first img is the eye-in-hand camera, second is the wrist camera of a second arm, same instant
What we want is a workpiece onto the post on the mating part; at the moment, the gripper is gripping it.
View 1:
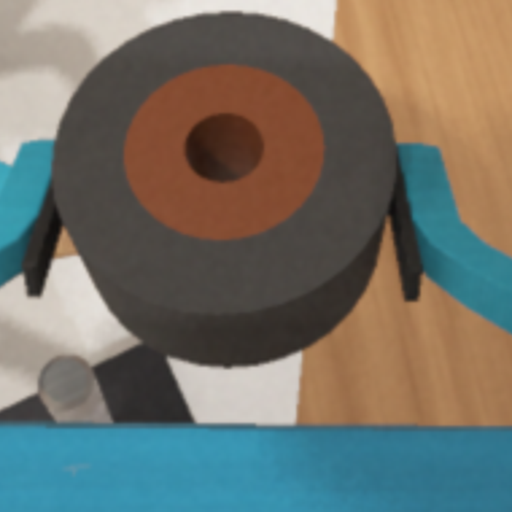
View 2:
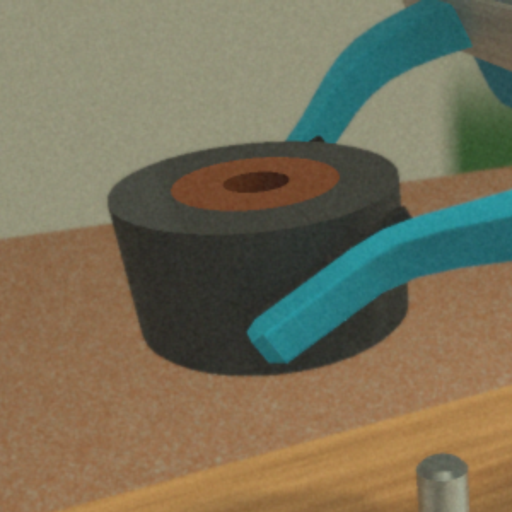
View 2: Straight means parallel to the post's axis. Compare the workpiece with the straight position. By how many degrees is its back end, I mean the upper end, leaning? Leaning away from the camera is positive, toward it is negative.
-6°
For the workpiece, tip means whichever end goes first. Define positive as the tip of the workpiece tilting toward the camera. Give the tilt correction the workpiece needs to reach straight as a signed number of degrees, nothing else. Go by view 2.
6
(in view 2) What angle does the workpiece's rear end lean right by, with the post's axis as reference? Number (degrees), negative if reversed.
-2
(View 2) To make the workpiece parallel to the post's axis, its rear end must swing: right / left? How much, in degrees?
right, 2 deg
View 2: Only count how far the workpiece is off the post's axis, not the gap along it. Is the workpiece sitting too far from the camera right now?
Yes
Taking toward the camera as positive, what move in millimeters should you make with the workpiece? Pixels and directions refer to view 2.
18.5 mm
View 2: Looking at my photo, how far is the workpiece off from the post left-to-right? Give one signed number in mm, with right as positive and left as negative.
-24.0 mm
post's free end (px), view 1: x=65, y=380
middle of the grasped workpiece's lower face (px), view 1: x=233, y=221
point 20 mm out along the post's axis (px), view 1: x=47, y=346
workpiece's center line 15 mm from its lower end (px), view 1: x=227, y=172
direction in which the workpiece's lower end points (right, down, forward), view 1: [0.02, 0.54, 0.84]
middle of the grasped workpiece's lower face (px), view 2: x=278, y=314
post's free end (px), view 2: x=441, y=462
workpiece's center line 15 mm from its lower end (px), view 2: x=263, y=225
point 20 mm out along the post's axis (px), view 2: x=437, y=344
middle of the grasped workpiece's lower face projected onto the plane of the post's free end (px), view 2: x=292, y=424
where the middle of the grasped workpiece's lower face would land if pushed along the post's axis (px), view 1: x=227, y=266
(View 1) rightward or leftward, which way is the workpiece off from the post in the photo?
rightward
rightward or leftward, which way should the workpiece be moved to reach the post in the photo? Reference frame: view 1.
leftward
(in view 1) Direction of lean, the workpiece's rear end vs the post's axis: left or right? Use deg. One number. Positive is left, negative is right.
5
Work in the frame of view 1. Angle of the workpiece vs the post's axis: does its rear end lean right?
no
